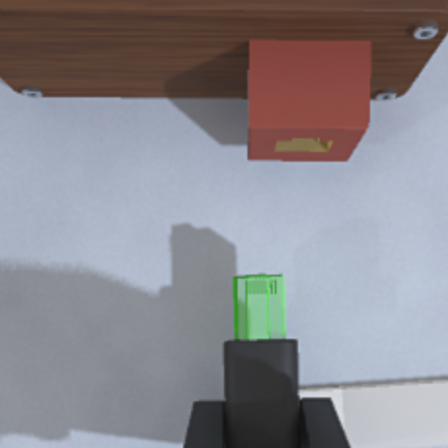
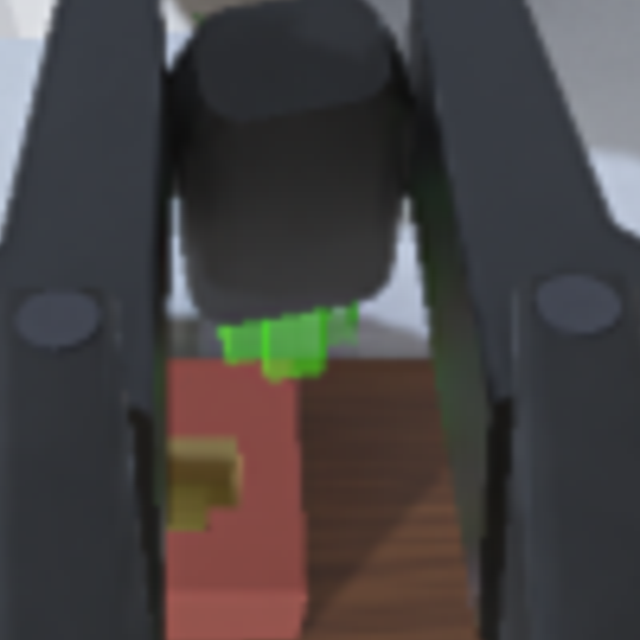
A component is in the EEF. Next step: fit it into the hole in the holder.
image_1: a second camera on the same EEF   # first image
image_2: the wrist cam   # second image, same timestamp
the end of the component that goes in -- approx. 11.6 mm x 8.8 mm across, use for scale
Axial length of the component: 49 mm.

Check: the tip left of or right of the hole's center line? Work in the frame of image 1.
left
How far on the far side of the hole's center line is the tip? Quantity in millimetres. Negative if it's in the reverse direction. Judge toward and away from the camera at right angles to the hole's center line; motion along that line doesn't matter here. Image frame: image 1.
4
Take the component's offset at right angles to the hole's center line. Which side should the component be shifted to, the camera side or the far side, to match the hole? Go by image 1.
The camera side, 4 mm.
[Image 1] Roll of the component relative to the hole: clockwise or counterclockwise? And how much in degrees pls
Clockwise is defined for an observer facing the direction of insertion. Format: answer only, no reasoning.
9° counterclockwise
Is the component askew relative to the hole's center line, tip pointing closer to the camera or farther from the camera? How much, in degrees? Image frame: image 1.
0°
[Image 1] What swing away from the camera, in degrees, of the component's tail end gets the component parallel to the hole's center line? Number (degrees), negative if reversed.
0
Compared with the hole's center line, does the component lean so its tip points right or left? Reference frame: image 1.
left
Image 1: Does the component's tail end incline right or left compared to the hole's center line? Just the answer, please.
right
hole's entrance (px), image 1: (303, 146)
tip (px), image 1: (259, 276)
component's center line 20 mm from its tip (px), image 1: (261, 360)
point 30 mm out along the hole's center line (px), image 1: (301, 279)
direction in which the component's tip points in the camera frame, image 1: [-0.03, -1.00, -0.06]
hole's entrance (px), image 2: (177, 473)
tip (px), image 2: (283, 319)
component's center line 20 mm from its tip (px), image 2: (286, 226)
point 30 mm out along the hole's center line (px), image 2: (178, 363)
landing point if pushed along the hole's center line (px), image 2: (270, 429)
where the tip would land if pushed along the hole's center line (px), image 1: (260, 151)
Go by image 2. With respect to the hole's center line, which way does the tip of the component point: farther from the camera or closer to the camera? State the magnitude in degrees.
1° farther
